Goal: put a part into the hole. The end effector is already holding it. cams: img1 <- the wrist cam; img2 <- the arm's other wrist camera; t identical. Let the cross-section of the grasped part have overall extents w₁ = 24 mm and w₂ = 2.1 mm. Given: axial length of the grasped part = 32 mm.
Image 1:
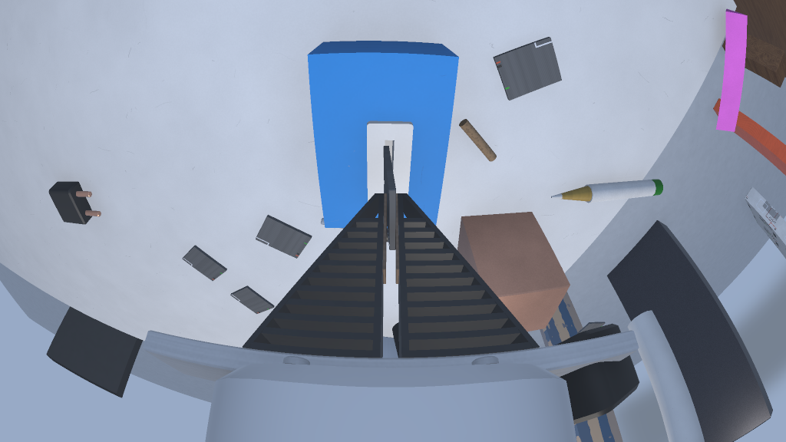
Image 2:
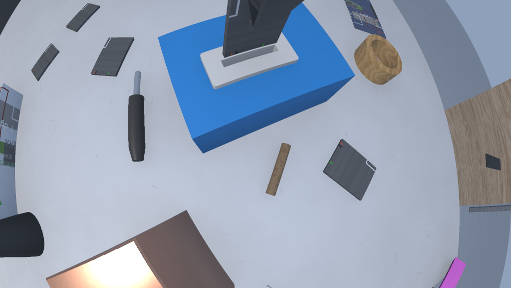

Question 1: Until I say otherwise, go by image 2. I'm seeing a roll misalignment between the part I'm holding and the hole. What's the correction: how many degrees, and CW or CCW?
2° CW

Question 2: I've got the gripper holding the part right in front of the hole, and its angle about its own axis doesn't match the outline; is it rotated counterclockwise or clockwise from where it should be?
It's rotated 2° counterclockwise from where it should be.

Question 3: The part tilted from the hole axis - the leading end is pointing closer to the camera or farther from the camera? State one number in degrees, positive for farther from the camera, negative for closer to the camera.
0

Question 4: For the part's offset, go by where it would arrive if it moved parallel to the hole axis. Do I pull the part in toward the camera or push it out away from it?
Pull it in toward the camera, 1 mm.

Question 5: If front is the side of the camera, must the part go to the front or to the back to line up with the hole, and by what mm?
To the front, 1 mm.
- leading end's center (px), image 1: [386, 173]
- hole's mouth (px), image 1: [388, 168]
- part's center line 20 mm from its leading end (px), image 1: [389, 201]
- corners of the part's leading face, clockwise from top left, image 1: [383, 145], [388, 145], [389, 198], [384, 198]
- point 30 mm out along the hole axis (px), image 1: [391, 214]
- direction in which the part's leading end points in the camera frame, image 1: [-0.07, -0.60, 0.80]
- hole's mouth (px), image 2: [250, 54]
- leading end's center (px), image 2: [250, 47]
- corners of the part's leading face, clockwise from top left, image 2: [222, 54], [274, 39], [276, 43], [224, 58]
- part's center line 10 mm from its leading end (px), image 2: [255, 32]
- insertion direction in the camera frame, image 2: [-0.13, 0.22, 0.97]
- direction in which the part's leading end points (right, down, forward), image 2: [-0.18, 0.20, 0.96]
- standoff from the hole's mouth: 4 mm
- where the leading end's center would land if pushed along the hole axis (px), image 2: [249, 53]
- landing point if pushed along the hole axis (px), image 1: [386, 168]

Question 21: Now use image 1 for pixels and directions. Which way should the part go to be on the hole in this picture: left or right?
right
